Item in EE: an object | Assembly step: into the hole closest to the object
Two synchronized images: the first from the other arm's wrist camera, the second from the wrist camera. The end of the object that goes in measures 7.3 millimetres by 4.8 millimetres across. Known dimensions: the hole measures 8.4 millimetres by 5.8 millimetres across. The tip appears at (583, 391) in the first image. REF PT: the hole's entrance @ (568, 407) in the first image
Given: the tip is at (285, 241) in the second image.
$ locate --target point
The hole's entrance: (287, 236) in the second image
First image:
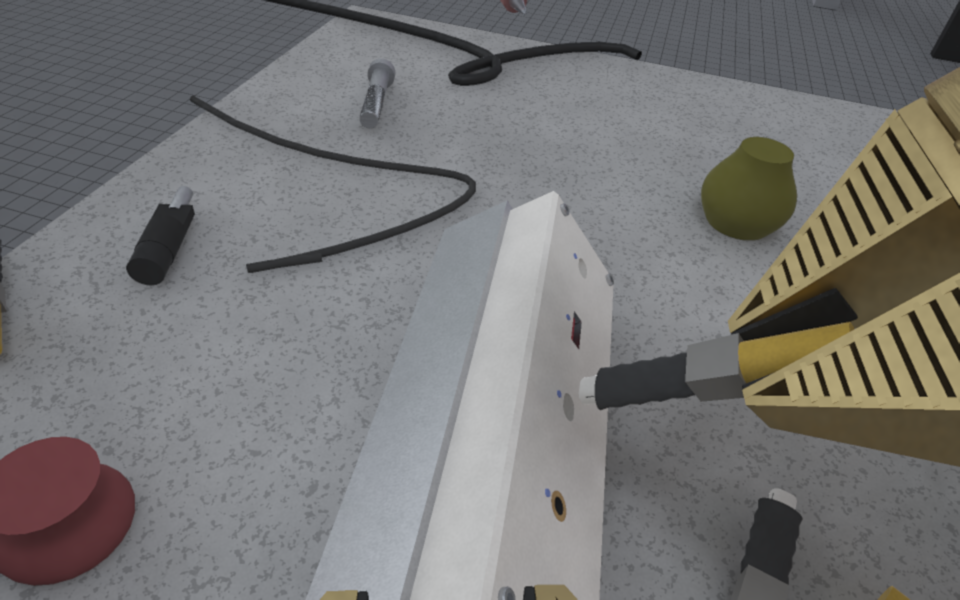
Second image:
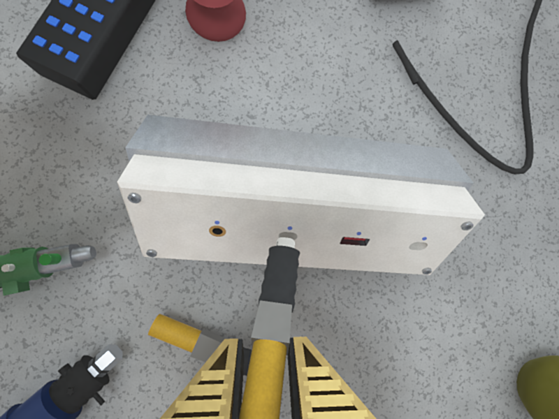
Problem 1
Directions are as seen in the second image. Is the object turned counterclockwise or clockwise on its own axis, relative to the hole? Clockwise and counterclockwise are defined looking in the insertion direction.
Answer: counterclockwise
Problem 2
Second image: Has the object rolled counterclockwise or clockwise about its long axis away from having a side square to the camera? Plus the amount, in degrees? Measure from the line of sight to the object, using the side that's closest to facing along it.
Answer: 3° counterclockwise
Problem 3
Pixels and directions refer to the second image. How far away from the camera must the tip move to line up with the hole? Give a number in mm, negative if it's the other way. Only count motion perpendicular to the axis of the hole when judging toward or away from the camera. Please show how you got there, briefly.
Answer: The second image: tip at (285, 241), hole at (287, 236)
The first image: tip at (583, 391), hole at (568, 407)
Let g be the gap along the axis, d the offset away from the second image's camera, and s the offset to the right in the second image
s ≈ -0.9 mm
In the second image it looks 1.9 mm out along the axis: 0.77 g + 0.64 d = 1.9
In the first image it looks -2.9 mm across the axis (down is positive): 0.56 d - 0.83 s = -2.9
Solving: g = 7.9 mm, d = -6.5 mm
Final answer: 6.5
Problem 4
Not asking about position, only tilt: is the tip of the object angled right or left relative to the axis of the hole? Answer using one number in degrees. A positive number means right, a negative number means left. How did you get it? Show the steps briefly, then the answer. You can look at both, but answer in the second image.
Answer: Tip at (285, 241)
50 mm back along its center line: (265, 378)
If it were straight, that would be at (291, 382)
The difference has a component of 25.6 px left
At about 3.64 px/mm, that's 25.6 / 3.64 = 7.0 mm
Its rear end leans asin(7.0 / 50) = 8° that way, so its tip points right
Final answer: 8
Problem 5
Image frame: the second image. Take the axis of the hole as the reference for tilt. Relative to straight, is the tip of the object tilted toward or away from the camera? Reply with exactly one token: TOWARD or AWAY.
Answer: AWAY
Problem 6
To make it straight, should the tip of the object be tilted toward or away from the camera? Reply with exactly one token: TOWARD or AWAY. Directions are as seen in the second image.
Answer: TOWARD
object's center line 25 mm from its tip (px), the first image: (675, 376)
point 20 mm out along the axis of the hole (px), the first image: (637, 388)
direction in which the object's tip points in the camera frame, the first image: [-0.78, 0.22, 0.59]
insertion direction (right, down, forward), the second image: [-0.02, -0.71, 0.70]
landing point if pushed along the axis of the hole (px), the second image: (285, 226)
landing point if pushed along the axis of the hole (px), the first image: (556, 398)
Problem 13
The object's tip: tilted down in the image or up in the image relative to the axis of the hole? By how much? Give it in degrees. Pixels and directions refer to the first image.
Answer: 5° up
